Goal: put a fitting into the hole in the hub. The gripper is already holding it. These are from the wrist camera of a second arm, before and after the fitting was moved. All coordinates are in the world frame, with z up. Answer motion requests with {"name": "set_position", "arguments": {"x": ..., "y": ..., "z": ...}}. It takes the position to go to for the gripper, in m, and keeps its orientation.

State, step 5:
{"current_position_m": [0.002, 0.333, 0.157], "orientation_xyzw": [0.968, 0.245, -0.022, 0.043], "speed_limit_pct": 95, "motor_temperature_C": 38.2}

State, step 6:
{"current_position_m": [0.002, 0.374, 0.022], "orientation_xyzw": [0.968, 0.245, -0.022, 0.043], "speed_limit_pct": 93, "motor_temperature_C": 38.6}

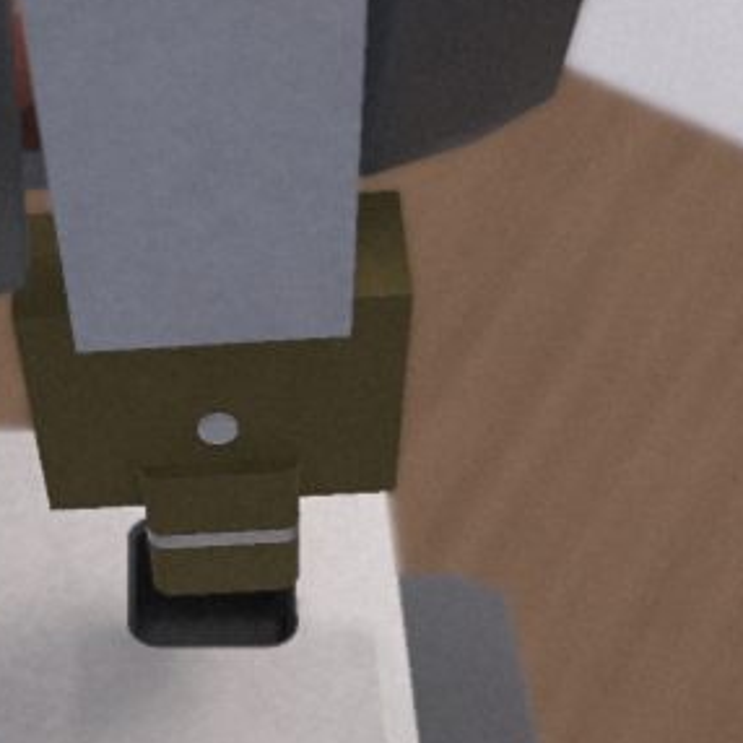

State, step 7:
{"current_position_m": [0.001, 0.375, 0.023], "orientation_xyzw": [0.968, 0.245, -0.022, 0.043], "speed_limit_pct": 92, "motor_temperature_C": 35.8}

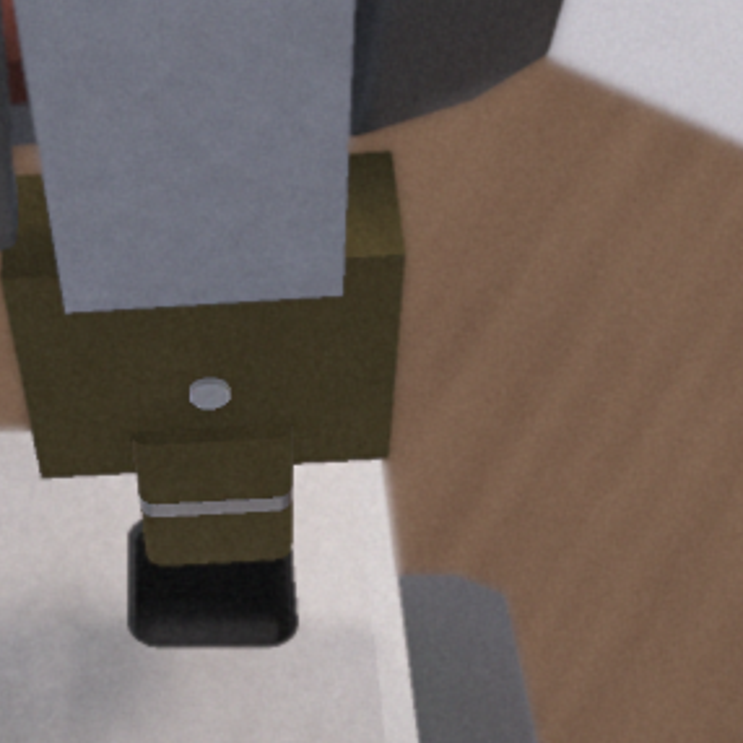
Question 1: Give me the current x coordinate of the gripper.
0.001 m

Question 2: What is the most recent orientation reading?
[0.968, 0.245, -0.022, 0.043]

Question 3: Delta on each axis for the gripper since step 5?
[-0.001, 0.042, -0.134]
